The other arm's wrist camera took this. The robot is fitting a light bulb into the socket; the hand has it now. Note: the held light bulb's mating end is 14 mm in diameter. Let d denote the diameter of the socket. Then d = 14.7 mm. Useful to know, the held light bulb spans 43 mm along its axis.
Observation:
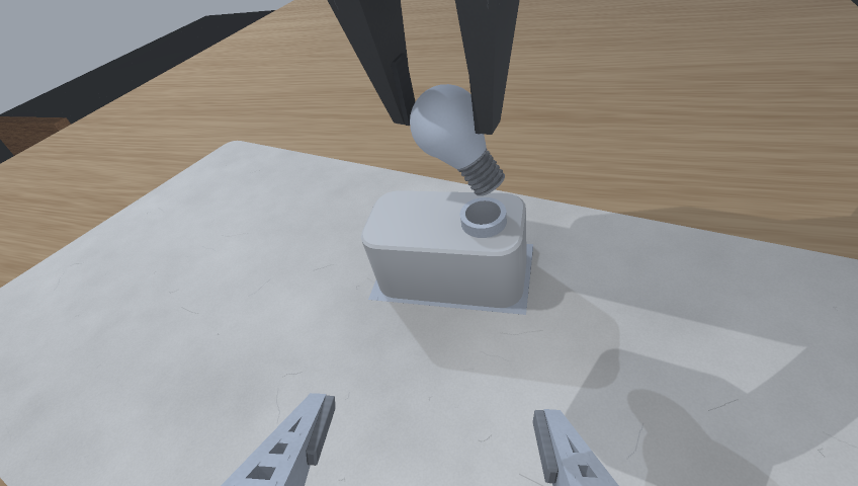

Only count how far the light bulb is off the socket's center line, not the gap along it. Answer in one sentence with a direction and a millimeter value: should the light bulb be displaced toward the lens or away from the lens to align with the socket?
It should be displaced 1.4 mm away from the lens.
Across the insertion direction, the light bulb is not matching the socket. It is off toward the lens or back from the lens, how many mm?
Toward the lens, 1.4 mm.
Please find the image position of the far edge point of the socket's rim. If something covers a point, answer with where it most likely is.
[481, 200]
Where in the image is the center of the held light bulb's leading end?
[490, 185]
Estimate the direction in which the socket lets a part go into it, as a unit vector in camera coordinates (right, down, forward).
[0.17, 0.69, 0.70]
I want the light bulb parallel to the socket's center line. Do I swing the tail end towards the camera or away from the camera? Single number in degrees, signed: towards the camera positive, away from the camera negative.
+14.7
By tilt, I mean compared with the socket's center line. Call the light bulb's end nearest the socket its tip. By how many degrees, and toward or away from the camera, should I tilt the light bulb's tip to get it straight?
14.7 degrees, away from the camera.
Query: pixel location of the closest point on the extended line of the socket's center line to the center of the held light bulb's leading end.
[480, 184]
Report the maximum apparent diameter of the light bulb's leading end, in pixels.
35 px
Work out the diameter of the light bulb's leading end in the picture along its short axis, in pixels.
13 px
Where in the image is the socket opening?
[482, 212]
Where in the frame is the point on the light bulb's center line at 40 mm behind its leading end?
[429, 99]
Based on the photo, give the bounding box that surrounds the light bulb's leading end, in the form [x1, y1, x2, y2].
[476, 173, 505, 196]
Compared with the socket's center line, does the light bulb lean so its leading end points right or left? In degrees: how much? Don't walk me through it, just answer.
right, 28.0°
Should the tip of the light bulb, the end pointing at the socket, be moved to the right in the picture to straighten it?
No
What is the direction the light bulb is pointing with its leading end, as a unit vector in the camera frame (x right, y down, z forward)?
[0.60, 0.71, 0.37]
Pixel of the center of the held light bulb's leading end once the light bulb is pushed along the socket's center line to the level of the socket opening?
[492, 213]
